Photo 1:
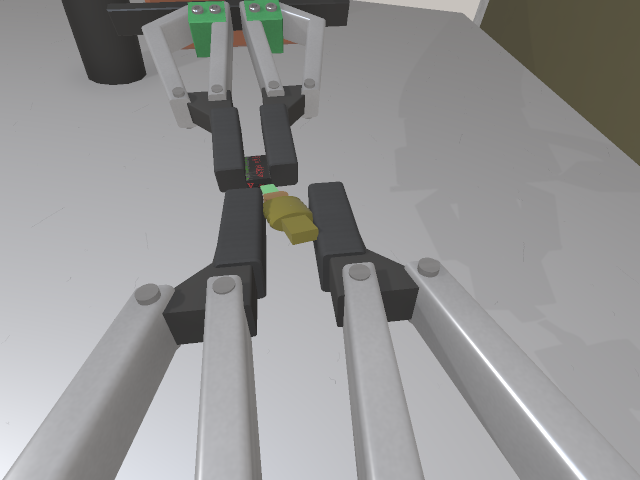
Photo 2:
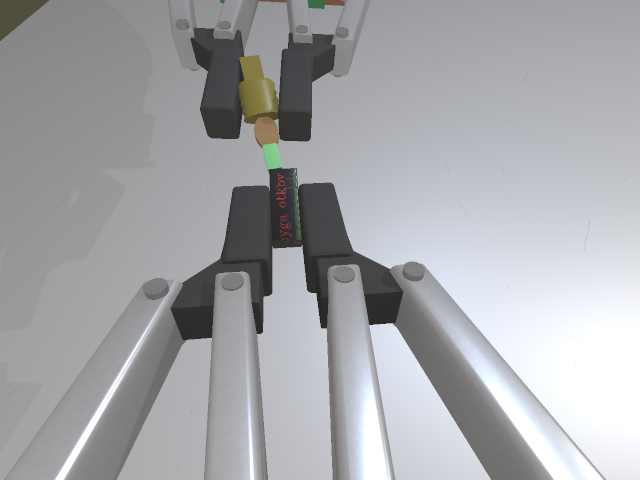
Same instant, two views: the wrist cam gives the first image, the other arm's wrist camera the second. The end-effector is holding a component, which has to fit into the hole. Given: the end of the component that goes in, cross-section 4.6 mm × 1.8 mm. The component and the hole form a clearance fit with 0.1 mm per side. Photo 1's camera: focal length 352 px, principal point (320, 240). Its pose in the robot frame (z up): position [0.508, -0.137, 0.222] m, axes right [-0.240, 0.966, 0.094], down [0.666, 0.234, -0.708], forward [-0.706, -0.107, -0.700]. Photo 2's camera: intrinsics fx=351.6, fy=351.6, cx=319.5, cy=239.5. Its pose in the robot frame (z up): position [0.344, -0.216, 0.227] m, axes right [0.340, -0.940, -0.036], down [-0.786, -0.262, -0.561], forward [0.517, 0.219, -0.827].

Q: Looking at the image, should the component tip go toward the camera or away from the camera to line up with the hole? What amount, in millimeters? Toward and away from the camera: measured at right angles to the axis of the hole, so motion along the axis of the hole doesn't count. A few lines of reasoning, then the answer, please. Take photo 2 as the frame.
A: Photo 2: tip at (275, 169), hole at (283, 173)
Photo 1: tip at (266, 187), hole at (259, 186)
Let g be the gap along the axis, d the offset away from photo 2's camera, and s the offset to the right in photo 2
s ≈ -2.5 mm
In photo 2 it looks 1.3 mm out along the axis: 0.84 g - 0.54 d - 0.01 s = 1.3
In photo 1 it looks 0.4 mm out along the axis: 0.41 g + 0.91 d + 0.01 s = 0.4
Solving: g = 1.4 mm, d = -0.2 mm
Answer: 0.2 mm away
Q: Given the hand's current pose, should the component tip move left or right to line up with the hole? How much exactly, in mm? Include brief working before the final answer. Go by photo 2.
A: Tip at (275, 169), hole at (283, 173)
Gap along the axis ≈ 1.5 mm
Pushed straight in, it lands at (275, 173)
Its miss has a component of 7.9 px left
Scale that way ≈ 3.18 px/mm
Offset = 7.9 / 3.18 = 2.5 mm
Answer: 2.5 mm right
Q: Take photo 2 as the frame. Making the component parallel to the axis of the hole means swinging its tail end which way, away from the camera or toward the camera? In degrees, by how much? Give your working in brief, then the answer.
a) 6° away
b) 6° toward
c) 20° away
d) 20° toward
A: Tip at (275, 169)
30 mm back along its center line: (256, 90)
If it were straight, that would be at (271, 96)
The difference has a component of 7.3 px toward the camera
At about 2.22 px/mm, that's 7.3 / 2.22 = 3.3 mm
Its tail end leans asin(3.3 / 30) = 6° that way, so its tip points away from the camera
Answer: a
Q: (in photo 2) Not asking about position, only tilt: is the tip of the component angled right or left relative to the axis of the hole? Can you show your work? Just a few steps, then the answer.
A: Tip at (275, 169)
30 mm back along its center line: (256, 90)
If it were straight, that would be at (271, 96)
The difference has a component of 14.1 px left
At about 2.94 px/mm, that's 14.1 / 2.94 = 4.8 mm
Its tail end leans asin(4.8 / 30) = 9° that way, so its tip points right
Answer: Right
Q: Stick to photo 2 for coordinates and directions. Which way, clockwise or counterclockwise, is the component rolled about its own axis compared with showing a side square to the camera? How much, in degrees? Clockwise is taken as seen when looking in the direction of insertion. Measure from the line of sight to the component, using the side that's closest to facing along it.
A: Can't tell exactly from this view: somewhere between 20° clockwise and 10° counterclockwise. A closer look or another angle would help.
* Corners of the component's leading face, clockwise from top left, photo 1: (260, 185), (273, 183), (273, 188), (260, 190)
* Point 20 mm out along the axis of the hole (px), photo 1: (263, 213)
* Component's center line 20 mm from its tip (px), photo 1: (281, 206)
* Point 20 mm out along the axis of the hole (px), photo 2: (280, 122)
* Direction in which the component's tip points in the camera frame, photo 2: [0.24, 0.94, -0.24]
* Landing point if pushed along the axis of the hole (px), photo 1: (266, 185)
